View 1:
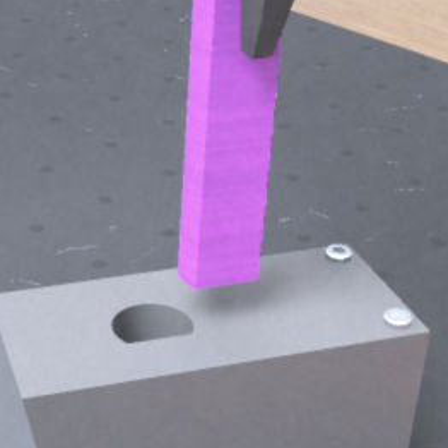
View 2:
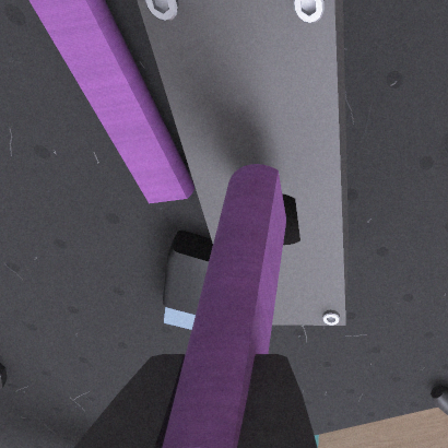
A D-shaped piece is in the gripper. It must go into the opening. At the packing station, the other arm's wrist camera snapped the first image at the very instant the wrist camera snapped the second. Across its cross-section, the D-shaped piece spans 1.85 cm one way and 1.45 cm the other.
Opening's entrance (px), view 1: [152, 325]
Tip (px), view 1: [218, 272]
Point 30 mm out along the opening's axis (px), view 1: [157, 210]
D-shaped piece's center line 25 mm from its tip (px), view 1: [225, 174]
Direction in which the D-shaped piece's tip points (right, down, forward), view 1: [-0.01, 0.85, 0.53]
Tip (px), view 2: [263, 196]
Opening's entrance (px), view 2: [280, 220]
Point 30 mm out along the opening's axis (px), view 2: [269, 290]
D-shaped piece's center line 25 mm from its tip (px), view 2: [251, 260]
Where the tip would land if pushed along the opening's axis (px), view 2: [267, 172]
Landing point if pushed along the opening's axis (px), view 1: [215, 312]
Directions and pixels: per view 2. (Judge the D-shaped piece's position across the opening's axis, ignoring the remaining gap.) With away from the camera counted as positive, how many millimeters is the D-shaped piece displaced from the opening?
-14.9 mm
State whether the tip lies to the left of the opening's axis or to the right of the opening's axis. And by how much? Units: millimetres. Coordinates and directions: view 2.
5.8 mm left
